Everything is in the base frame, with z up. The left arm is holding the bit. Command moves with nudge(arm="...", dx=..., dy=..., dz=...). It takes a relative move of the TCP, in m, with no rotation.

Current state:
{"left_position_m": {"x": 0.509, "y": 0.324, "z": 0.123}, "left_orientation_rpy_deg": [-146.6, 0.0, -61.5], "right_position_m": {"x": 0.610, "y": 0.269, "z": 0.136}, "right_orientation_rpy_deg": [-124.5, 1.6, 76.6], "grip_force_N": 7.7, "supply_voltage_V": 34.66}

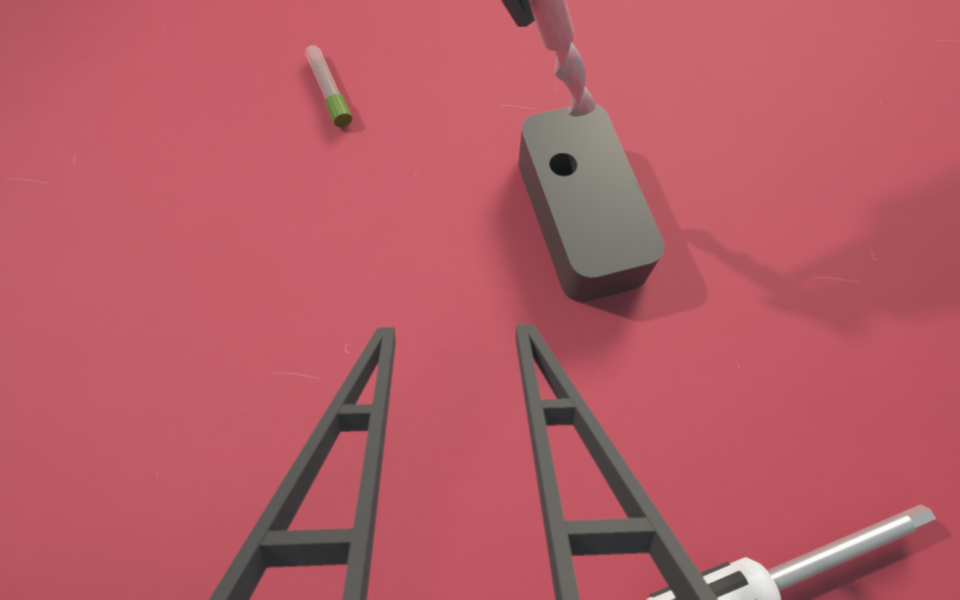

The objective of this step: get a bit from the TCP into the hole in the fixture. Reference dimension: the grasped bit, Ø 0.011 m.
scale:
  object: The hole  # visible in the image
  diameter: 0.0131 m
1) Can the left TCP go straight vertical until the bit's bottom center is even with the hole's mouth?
nudge(arm="left", dx=0.000, dy=0.000, dz=-0.037)

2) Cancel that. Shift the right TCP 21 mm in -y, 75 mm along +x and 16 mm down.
nudge(arm="right", dx=0.075, dy=-0.021, dz=-0.016)
